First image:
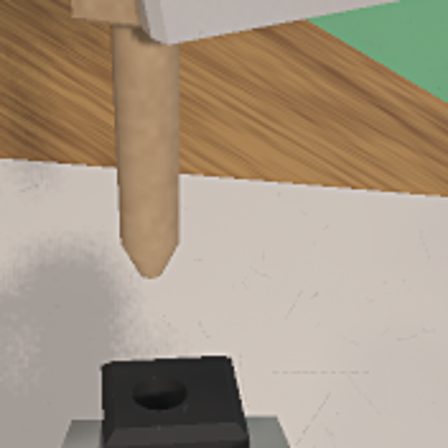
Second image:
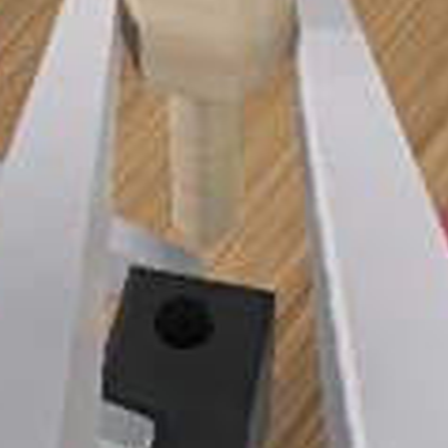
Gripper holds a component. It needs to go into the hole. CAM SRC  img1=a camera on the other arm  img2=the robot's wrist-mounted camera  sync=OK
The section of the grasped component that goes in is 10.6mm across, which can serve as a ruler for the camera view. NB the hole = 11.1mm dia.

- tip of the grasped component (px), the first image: (151, 272)
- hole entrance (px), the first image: (159, 393)
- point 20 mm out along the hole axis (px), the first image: (157, 303)
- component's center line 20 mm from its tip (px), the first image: (148, 165)
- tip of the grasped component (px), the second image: (207, 238)
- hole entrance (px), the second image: (184, 322)
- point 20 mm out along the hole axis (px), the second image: (182, 253)
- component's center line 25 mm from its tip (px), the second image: (206, 136)
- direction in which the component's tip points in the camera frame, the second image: [0.04, 0.69, 0.72]
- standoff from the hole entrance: 24.1 mm
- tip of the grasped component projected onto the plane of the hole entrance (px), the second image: (207, 322)
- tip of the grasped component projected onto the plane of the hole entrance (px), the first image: (153, 382)
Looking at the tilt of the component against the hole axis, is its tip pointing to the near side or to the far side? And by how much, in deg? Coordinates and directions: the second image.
0.0 degrees
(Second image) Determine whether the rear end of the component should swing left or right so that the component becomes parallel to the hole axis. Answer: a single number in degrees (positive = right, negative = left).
0.0
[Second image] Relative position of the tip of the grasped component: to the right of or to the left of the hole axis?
right
